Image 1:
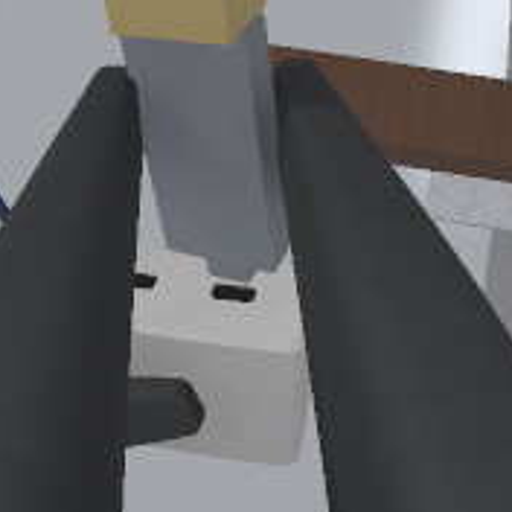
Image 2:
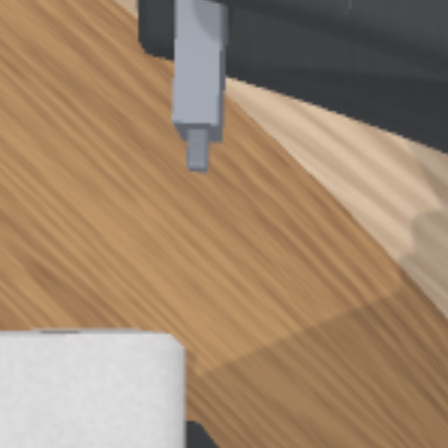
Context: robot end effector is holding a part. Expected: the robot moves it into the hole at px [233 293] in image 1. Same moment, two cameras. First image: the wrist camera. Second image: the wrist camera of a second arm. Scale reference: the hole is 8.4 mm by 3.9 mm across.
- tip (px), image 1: (232, 273)
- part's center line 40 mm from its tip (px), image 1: (195, 53)
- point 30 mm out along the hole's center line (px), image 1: (230, 171)
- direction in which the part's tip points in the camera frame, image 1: [0.13, 0.87, 0.47]
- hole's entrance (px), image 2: (61, 330)
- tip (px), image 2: (197, 169)
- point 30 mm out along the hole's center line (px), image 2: (59, 127)
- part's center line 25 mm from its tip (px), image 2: (203, 14)
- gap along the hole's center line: 25 mm
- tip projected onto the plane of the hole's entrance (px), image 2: (199, 330)
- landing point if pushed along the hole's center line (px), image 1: (234, 372)
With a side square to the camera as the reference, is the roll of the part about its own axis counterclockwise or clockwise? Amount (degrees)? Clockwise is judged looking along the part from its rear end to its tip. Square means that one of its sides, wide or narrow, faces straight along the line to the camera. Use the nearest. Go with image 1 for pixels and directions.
Hard to tell from this view: probably between 44.0° clockwise and 16.0° clockwise. A closer look or another angle would help.
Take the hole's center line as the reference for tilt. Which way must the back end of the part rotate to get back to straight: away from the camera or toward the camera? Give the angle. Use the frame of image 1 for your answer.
Away from the camera, 2.1°
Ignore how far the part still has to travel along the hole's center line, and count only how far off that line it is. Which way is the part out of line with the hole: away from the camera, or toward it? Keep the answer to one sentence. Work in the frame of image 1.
It is out of line toward the camera.
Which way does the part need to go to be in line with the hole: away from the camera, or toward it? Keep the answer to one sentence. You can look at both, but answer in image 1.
It needs to go away from the camera.
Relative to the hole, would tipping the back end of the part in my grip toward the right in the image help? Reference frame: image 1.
Yes
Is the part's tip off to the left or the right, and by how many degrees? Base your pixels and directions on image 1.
The right, 6.0°
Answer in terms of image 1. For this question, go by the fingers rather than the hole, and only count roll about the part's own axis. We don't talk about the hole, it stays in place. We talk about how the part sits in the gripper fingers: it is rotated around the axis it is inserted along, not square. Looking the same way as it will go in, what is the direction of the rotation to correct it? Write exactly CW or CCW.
CCW
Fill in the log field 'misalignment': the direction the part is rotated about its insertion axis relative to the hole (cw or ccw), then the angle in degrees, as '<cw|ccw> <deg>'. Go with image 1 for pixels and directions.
cw 13.5
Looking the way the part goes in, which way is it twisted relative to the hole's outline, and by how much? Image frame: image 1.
Clockwise, 13.5°
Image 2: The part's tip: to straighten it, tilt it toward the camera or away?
Toward, by 5.1°.
